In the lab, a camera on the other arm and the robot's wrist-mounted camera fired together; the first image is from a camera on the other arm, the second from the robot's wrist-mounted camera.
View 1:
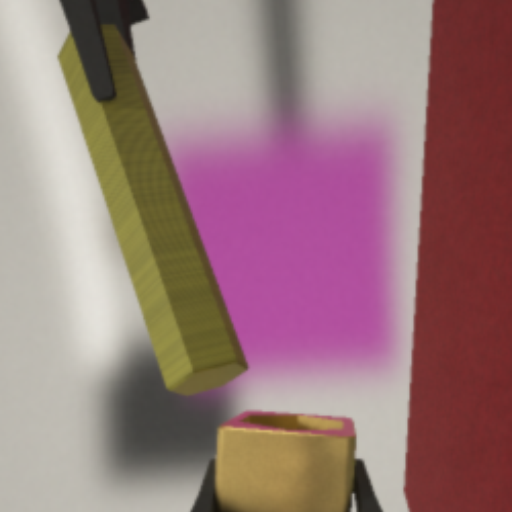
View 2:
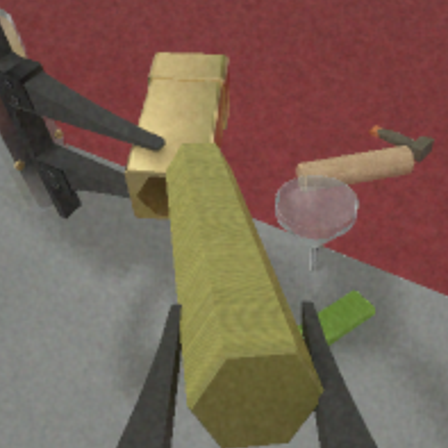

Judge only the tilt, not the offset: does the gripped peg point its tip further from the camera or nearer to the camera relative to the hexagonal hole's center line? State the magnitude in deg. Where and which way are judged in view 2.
28° further

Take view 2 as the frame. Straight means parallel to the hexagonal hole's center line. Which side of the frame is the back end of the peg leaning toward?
Right

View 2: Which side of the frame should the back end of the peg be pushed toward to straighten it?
Left

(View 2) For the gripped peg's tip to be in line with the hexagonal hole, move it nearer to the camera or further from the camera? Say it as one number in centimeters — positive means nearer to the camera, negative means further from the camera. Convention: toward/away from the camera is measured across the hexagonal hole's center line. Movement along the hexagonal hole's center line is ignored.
-2.70

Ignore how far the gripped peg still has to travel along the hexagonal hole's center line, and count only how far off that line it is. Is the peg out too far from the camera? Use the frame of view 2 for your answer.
No
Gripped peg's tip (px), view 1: (210, 380)
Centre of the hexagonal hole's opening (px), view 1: (293, 421)
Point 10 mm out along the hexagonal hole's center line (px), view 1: (295, 379)
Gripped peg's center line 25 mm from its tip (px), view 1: (182, 299)
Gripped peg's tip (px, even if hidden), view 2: (198, 169)
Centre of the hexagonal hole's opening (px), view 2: (169, 197)
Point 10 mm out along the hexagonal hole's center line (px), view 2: (165, 216)
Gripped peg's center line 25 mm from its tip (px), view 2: (205, 196)
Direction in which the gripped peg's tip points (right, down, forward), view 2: [-0.15, -0.38, 0.91]
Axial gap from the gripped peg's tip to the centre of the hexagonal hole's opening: 0.77 cm
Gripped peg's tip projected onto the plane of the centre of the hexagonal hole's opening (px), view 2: (201, 154)
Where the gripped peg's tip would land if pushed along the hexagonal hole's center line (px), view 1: (208, 408)

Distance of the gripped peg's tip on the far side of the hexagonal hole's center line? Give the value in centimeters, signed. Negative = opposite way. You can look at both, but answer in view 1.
1.84

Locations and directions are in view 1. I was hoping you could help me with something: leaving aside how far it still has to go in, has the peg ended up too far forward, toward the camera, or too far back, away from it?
back
